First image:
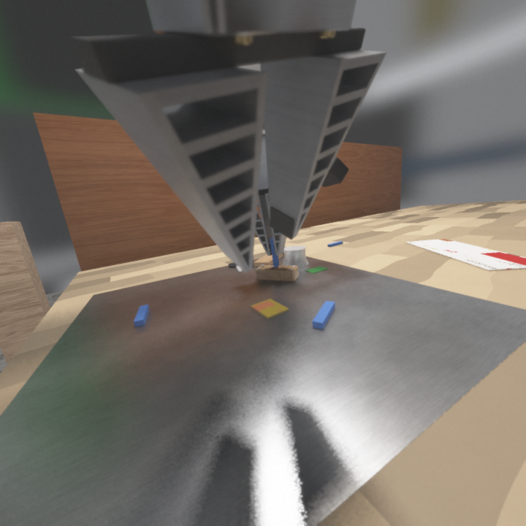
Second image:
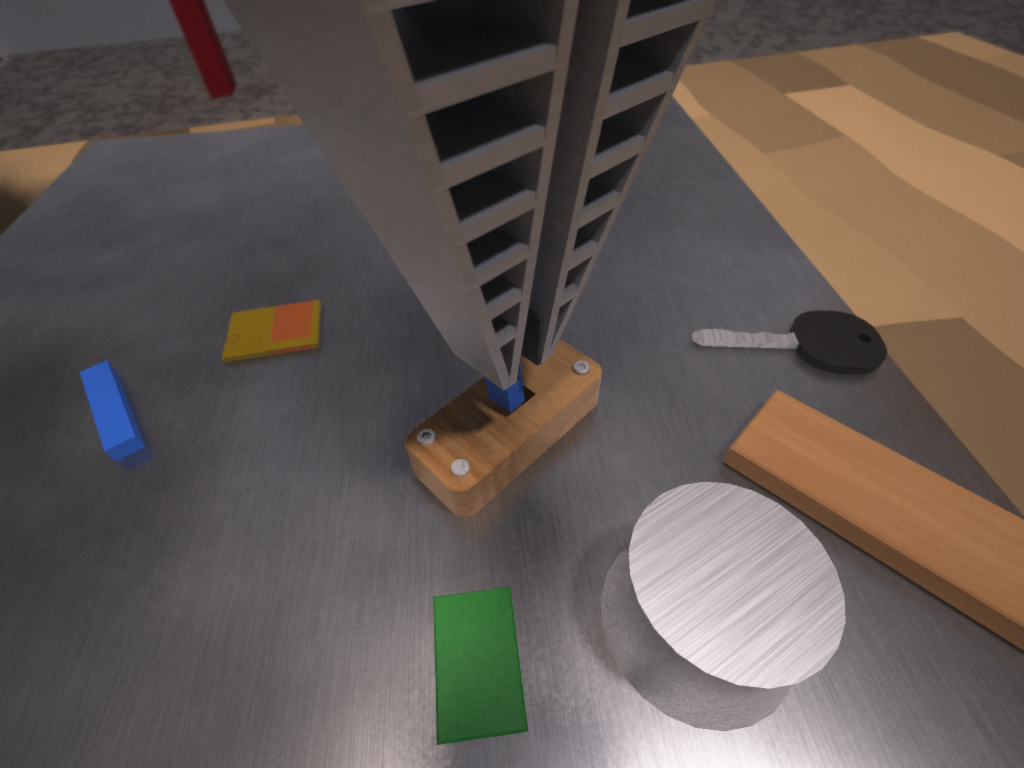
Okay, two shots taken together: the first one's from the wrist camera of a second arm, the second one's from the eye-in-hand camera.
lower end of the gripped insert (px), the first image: (276, 266)
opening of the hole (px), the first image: (272, 267)
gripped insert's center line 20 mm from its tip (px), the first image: (274, 252)
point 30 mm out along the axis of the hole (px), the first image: (270, 247)
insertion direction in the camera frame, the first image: [0.11, 0.97, 0.22]
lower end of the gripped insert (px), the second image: (506, 399)
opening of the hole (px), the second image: (518, 391)
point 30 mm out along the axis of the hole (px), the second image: (516, 310)
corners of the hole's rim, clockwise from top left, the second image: (500, 389), (514, 378), (536, 394), (521, 405)
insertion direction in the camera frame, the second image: [0.04, 0.66, 0.75]
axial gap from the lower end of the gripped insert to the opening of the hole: 0.0024 m
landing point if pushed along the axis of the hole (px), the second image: (506, 404)
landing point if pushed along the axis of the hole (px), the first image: (276, 267)

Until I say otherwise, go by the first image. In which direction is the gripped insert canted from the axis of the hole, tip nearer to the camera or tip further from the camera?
further

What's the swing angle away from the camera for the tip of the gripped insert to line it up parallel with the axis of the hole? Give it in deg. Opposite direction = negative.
-5.2

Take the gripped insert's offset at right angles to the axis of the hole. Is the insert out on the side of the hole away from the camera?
No

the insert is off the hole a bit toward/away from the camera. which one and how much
toward, 1.2 mm

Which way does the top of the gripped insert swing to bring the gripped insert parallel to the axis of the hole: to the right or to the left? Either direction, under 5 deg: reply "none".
none

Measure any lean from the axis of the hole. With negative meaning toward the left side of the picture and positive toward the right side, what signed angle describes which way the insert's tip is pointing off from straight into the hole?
+2.0°

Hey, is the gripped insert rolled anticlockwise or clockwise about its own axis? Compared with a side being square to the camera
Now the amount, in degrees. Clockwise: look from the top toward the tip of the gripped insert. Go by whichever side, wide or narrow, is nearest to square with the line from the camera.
Can't tell exactly from this view: somewhere between 33.0 deg clockwise and 45.0 deg anticlockwise. I'd look again from closer, or from another side.
